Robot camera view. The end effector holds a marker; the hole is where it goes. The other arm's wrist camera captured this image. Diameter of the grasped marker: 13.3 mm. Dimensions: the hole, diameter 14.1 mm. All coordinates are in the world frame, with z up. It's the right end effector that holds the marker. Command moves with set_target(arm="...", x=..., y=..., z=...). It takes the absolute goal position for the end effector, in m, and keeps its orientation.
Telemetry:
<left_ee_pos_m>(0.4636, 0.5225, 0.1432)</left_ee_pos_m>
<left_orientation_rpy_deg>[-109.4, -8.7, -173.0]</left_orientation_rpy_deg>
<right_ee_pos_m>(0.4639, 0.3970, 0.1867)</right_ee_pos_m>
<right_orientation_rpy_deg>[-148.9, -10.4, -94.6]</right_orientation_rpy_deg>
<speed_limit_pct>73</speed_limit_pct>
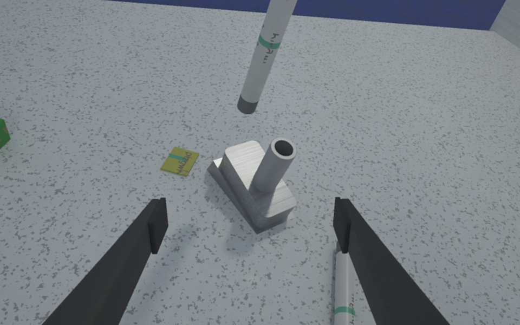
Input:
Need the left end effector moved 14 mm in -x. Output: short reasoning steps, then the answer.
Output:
Now at (0.4636, 0.5225, 0.1432)
Move by (-0.0140, 0.0000, 0.0000)
x: 0.4636 - 0.0140 = 0.4496
y: 0.5225 + 0.0000 = 0.5225
z: 0.1432 + 0.0000 = 0.1432
So: set_target(arm="left", x=0.4496, y=0.5225, z=0.1432)
